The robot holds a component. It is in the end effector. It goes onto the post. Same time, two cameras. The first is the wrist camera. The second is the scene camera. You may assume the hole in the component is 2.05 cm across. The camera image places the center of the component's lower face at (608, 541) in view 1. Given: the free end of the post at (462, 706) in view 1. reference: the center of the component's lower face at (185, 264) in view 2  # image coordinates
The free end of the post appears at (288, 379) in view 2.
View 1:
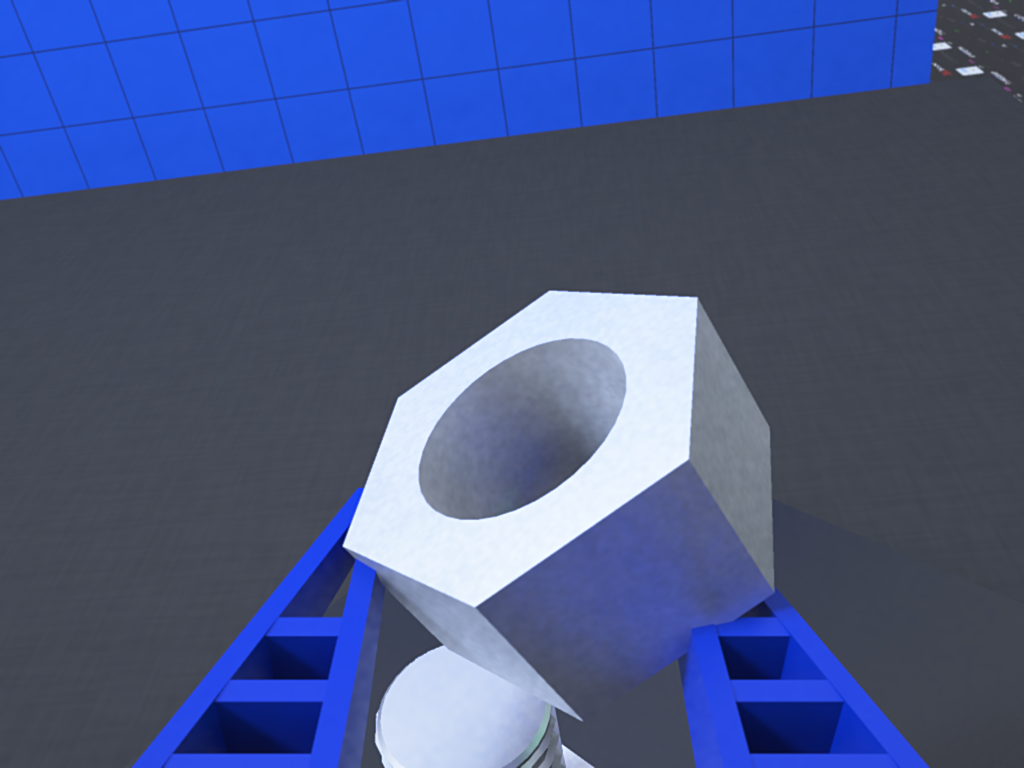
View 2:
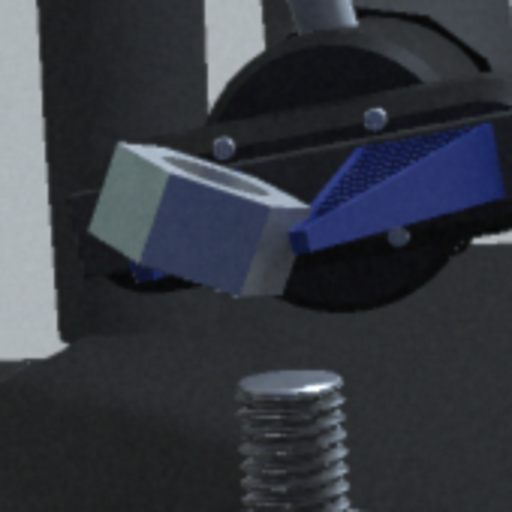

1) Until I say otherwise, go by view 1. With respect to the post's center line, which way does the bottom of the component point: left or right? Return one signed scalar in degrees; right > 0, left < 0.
22.8
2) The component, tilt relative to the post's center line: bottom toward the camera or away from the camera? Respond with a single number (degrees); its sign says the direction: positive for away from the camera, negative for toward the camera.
0.6
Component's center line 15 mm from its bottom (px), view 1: (529, 438)
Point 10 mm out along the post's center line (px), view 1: (446, 644)
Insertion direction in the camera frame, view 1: [0.14, 0.82, 0.55]
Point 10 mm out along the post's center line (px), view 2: (285, 325)
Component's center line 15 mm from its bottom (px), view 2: (212, 186)
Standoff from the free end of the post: 21.7 mm
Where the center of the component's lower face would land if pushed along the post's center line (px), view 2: (193, 381)
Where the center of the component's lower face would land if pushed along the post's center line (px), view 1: (625, 689)
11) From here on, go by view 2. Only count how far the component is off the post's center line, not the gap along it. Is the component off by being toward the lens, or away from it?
Away from the lens, 3.9 mm.
